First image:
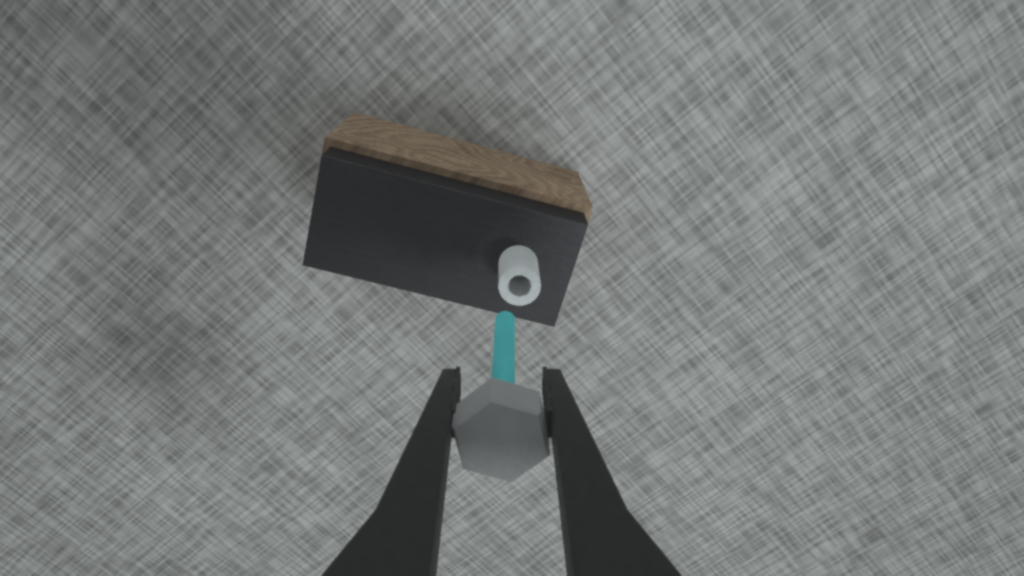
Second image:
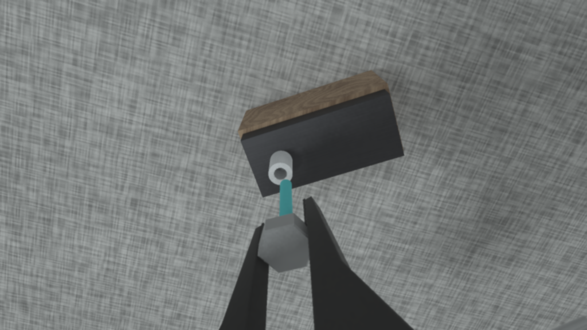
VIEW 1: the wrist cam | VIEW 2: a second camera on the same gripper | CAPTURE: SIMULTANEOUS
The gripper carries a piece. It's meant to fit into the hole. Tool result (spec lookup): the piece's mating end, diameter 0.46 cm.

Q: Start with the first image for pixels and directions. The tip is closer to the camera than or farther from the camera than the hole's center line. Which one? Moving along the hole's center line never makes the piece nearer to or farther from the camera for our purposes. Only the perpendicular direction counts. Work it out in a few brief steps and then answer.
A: The first image: tip at (505, 320), hole at (519, 286)
The second image: tip at (285, 184), hole at (280, 173)
Let g be the gap along the axis, d the offset away from the first image's camera, and s the offset to the right in the first image
s ≈ -3.8 mm
In the first image it looks 7.6 mm out along the axis: 0.39 g + 0.92 d + 0.03 s = 7.6
In the second image it looks 4.1 mm out along the axis: 0.39 g - 0.71 d + 0.58 s = 4.1
Solving: g = 17.7 mm, d = 0.9 mm
=> farther
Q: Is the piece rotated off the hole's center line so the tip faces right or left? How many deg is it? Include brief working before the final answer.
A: Tip at (505, 320)
30 mm back along its center line: (502, 388)
If it were straight, that would be at (505, 388)
The difference has a component of 3.0 px left
At about 5.27 px/mm, that's 3.0 / 5.27 = 0.6 mm
Its back end leans asin(0.6 / 30) = 1° that way, so its tip points right
=> right, 1°
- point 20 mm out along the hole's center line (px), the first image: (521, 320)
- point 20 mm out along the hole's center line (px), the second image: (279, 193)
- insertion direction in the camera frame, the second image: [0.01, -0.36, 0.93]
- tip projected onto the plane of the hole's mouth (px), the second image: (286, 167)
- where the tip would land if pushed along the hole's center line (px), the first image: (504, 289)
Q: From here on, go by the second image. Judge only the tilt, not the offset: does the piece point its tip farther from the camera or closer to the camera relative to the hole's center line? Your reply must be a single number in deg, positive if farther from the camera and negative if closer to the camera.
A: 1
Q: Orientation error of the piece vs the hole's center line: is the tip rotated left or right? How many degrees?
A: left, 1°
